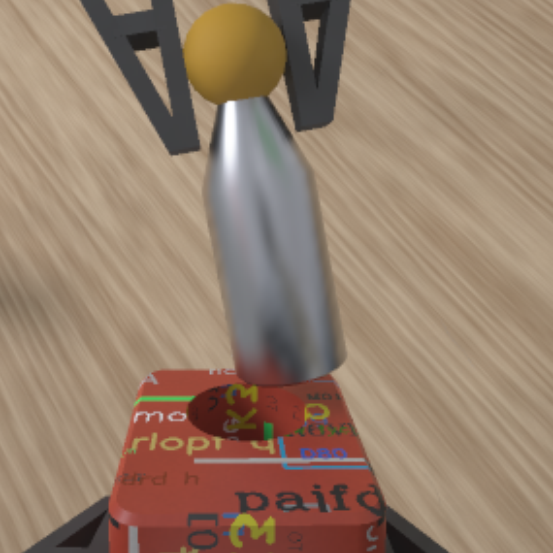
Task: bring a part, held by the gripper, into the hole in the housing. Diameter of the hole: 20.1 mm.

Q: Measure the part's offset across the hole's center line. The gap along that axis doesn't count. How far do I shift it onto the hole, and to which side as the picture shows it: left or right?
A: 7 mm to the left

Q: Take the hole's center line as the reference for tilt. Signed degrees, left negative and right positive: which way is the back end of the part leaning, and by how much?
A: -11°

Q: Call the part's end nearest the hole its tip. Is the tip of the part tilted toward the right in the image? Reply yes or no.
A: yes

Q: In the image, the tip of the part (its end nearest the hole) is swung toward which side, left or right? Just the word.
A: right

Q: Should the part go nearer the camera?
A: Yes

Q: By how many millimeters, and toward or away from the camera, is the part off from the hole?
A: 4 mm away from the camera.

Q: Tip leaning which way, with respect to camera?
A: Toward the camera.
